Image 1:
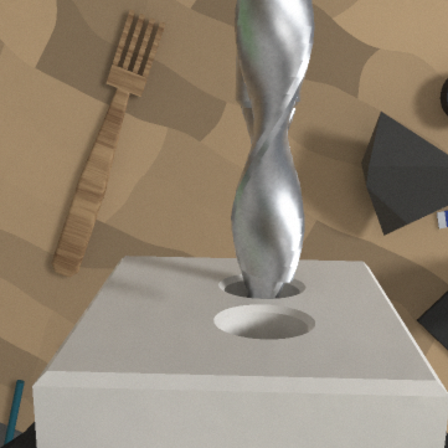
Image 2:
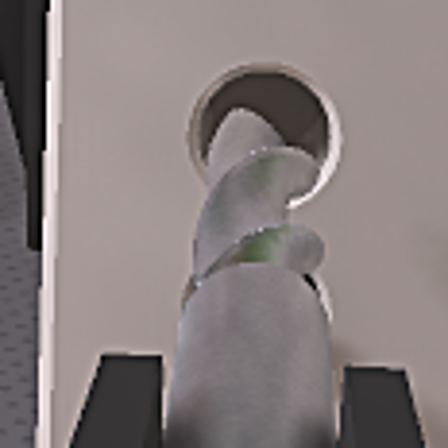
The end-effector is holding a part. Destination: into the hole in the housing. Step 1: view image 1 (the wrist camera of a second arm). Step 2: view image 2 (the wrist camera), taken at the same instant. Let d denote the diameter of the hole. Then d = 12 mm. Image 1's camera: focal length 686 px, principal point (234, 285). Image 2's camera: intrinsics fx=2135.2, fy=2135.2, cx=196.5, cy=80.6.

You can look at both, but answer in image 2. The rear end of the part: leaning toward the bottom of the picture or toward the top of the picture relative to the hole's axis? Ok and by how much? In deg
0°
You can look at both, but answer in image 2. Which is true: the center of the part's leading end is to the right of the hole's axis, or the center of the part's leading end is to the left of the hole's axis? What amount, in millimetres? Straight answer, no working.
0 mm
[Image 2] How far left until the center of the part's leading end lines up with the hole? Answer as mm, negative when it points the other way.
0
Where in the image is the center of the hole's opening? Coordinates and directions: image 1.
(264, 320)
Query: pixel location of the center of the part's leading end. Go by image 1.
(266, 273)
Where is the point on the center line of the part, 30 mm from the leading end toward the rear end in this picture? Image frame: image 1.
(274, 31)
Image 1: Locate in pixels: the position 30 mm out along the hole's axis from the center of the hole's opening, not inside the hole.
(272, 89)
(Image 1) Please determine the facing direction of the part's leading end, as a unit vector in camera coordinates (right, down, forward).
[-0.02, 0.96, 0.29]
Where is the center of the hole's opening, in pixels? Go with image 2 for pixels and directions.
(264, 138)
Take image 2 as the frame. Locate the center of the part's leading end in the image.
(263, 154)
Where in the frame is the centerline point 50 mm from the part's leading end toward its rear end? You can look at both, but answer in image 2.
(255, 331)
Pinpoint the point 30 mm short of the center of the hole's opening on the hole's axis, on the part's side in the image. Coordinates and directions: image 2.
(260, 224)
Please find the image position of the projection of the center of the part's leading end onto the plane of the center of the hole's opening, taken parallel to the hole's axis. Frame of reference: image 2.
(264, 138)
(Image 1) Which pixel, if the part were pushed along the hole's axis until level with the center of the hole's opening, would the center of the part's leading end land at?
(264, 320)
